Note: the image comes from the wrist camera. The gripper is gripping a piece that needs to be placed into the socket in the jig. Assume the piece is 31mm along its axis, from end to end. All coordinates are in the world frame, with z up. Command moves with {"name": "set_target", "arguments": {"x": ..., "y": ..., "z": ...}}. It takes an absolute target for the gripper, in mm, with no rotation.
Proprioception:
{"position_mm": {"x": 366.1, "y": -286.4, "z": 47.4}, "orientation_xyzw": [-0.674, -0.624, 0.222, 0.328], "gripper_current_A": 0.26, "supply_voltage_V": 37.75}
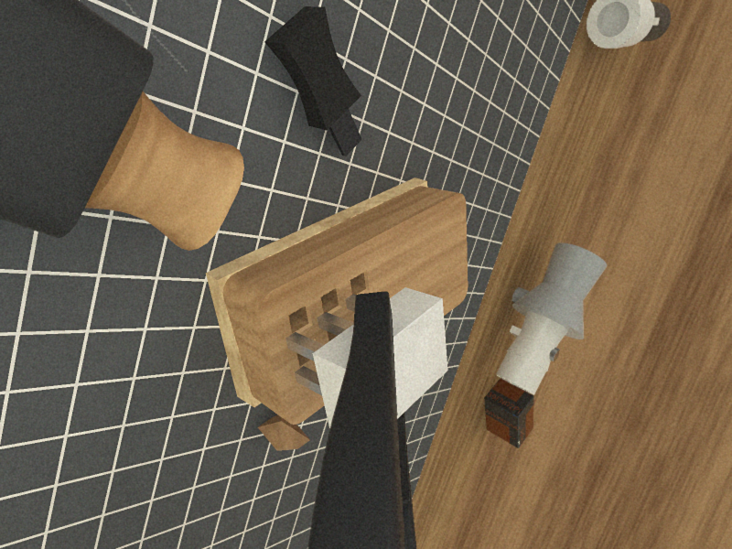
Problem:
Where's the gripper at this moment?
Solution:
{"x": 366.1, "y": -286.4, "z": 47.4}
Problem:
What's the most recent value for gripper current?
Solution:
0.26 A
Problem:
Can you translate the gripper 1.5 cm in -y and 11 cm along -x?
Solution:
{"name": "set_target", "arguments": {"x": 256.1, "y": -301.4, "z": 47.4}}
